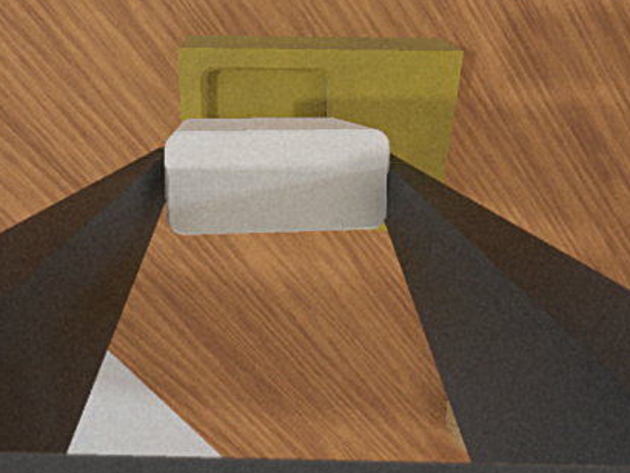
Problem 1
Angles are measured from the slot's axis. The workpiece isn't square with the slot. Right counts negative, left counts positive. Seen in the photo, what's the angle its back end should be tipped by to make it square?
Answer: 6°
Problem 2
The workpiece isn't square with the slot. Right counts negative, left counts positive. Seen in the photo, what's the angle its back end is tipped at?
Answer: -6°
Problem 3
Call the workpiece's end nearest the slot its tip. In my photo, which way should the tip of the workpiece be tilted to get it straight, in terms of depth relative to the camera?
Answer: Toward the camera
